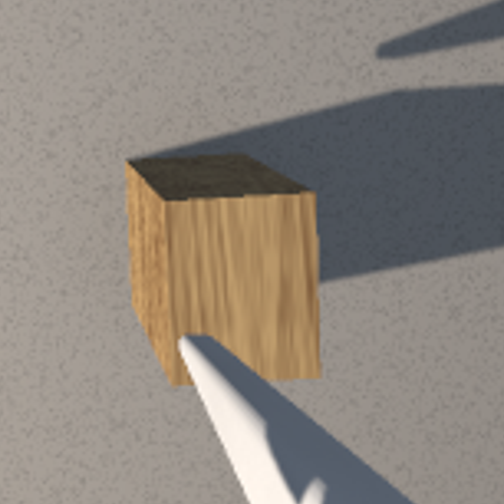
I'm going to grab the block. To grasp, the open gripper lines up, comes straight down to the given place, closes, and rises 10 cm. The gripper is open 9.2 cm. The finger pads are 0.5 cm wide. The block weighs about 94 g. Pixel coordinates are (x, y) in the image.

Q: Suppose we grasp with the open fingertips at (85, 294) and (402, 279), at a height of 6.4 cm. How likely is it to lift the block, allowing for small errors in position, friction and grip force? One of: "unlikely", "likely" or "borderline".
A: borderline
